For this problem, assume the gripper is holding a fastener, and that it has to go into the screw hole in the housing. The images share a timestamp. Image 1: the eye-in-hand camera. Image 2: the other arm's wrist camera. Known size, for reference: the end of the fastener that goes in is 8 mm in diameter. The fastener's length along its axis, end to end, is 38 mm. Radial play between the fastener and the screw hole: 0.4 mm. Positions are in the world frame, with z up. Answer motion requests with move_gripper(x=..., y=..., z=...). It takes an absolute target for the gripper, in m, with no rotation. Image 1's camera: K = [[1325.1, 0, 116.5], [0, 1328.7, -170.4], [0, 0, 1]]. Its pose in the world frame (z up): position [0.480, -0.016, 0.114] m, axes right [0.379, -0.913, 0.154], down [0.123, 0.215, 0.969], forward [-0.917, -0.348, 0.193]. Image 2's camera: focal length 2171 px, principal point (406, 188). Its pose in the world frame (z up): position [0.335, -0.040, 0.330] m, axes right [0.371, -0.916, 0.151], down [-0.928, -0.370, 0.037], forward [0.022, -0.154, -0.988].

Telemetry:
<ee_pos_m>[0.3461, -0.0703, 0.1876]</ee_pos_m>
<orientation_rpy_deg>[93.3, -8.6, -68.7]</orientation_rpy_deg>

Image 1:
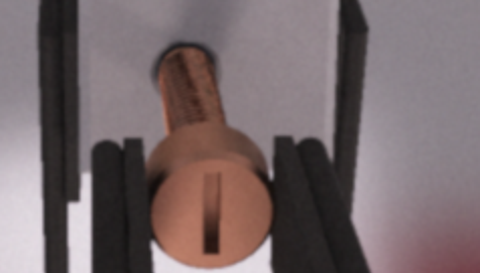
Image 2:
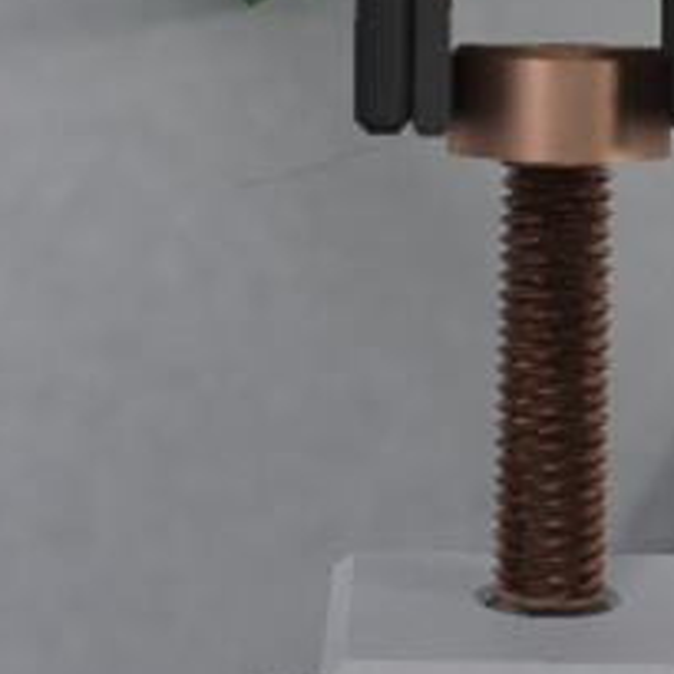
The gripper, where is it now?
[0.3461, -0.0703, 0.1876]
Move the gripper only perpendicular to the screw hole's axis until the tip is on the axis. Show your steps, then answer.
Now at [0.3461, -0.0703, 0.1876]
Move by [0.0000, 0.0000, 0.0002]
x: 0.3461 + 0.0000 = 0.3461
y: -0.0703 + 0.0000 = -0.0703
z: 0.1876 + 0.0002 = 0.1878
Final answer: move_gripper(x=0.3461, y=-0.0703, z=0.1878)
